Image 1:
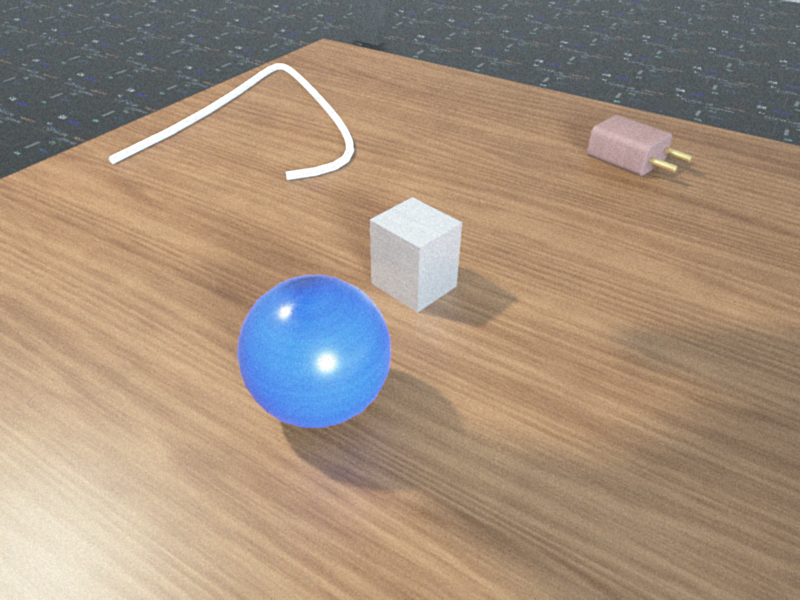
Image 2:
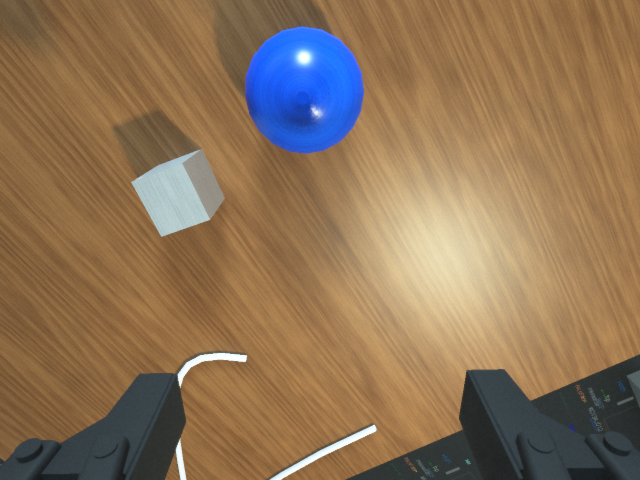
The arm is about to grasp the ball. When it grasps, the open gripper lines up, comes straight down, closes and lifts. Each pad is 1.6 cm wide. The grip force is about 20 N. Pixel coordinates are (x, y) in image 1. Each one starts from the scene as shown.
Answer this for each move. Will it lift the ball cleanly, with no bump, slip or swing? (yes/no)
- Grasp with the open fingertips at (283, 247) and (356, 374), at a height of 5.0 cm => no
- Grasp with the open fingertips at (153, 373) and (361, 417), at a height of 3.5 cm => no
